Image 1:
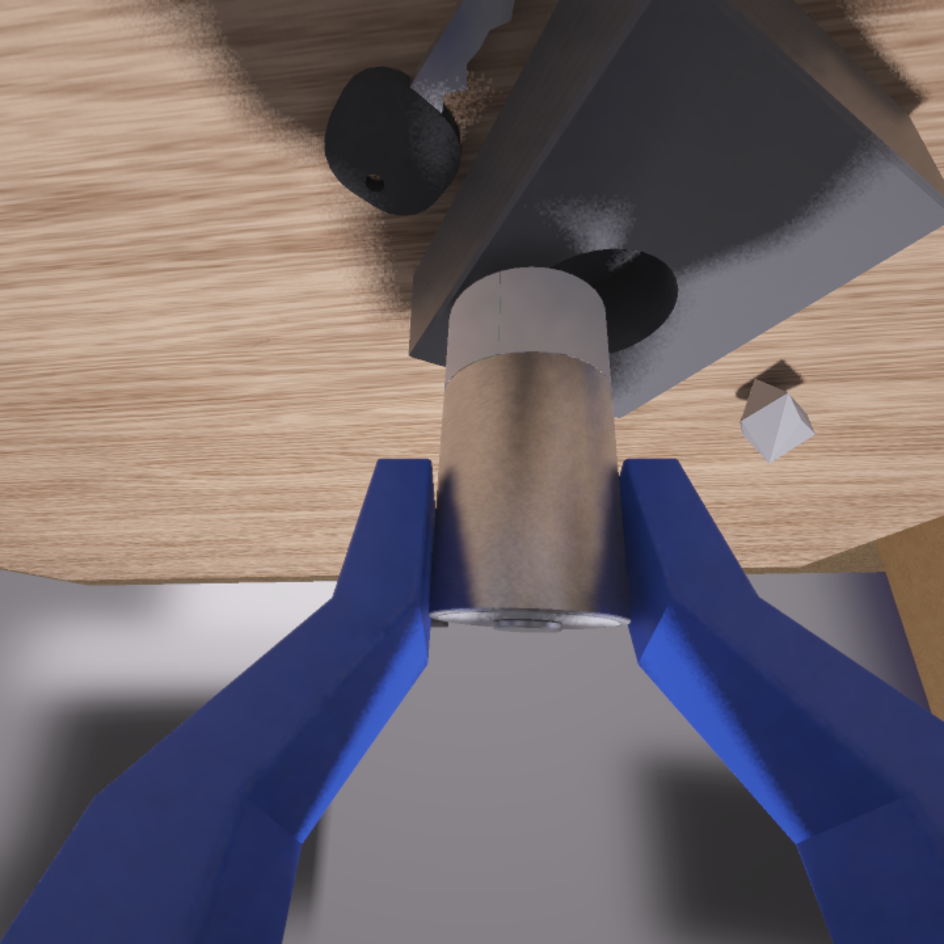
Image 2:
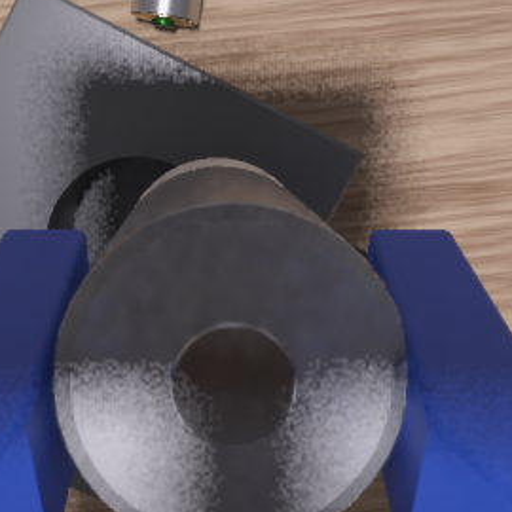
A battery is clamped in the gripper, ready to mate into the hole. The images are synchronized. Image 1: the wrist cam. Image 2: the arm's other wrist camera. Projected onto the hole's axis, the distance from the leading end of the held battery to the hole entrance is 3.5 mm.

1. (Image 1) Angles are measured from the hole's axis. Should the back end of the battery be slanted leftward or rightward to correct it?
It should be slanted rightward.
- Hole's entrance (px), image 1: [594, 311]
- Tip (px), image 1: [526, 325]
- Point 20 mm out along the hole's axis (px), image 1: [604, 390]
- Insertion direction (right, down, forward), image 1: [0.00, -0.93, 0.38]
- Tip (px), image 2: [216, 249]
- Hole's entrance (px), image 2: [135, 246]
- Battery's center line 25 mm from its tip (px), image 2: [220, 283]
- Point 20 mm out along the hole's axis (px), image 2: [118, 271]
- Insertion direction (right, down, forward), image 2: [0.00, -0.06, 1.00]
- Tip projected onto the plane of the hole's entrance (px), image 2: [216, 245]
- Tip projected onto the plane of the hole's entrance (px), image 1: [525, 312]
